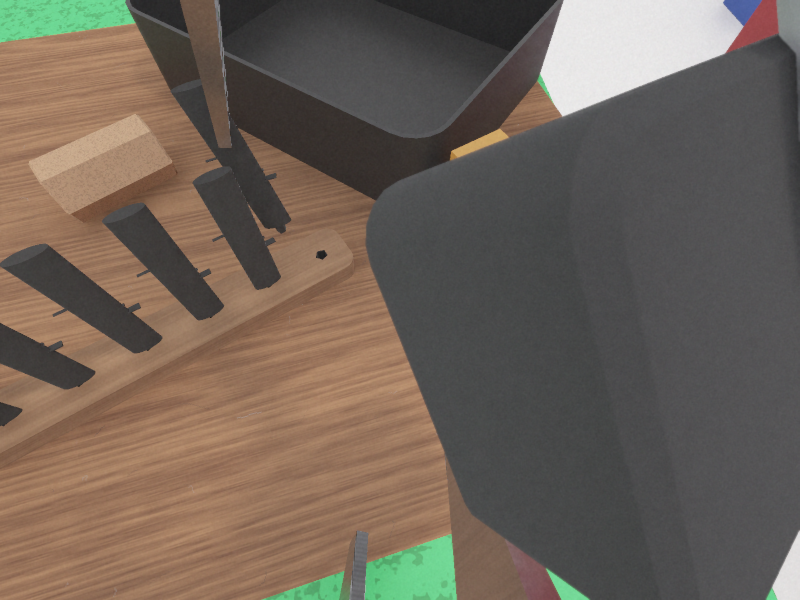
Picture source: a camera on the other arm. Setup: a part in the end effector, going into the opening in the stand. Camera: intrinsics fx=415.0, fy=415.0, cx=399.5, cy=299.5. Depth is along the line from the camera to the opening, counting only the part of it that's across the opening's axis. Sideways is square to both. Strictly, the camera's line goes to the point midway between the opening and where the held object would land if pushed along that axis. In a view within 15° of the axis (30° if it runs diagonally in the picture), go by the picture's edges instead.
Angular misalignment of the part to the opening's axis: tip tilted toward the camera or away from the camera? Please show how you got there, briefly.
Tip at x=282, y=230
50 mm back along its center line: x=226, y=143
If it were straight, that would be at x=249, y=144
The difference has a component of 8.2 px away from the camera
At about 1.89 px/mm, that's 8.2 / 1.89 = 4.3 mm
Its back end leans asin(4.3 / 50) = 5° that way, so its tip points toward the camera
Answer: toward
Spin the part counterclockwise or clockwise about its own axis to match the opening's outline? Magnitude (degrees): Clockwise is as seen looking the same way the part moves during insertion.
Unclear from this view: somewhere between 1° clockwise and 30° counterclockwise. I'd look again from closer, or from another side.
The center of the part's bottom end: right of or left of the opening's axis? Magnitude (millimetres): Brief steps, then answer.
Tip at x=282, y=230, opening at x=321, y=254
Gap along the axis ≈ 11.4 mm
Pushed straight in, it lands at x=287, y=244
Its miss has a component of 28.8 px left
Scale that way ≈ 2.08 px/mm
Offset = 28.8 / 2.08 = 13.8 mm
Answer: left, 13.8 mm
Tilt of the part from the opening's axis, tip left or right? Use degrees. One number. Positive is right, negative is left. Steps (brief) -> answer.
Tip at x=282, y=230
50 mm back along its center line: x=226, y=143
If it were straight, that would be at x=249, y=144
The difference has a component of 21.9 px left
At about 2.85 px/mm, that's 21.9 / 2.85 = 7.7 mm
Its back end leans asin(7.7 / 50) = 9° that way, so its tip points right
Answer: 9
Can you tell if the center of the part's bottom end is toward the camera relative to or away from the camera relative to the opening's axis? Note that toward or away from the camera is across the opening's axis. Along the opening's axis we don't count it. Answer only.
away
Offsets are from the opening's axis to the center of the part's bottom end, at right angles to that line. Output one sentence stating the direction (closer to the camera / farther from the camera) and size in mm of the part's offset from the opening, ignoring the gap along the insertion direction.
The part is 11.6 mm farther from the camera.
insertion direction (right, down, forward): [-0.01, 0.47, 0.88]
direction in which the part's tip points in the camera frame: [0.16, 0.49, 0.86]
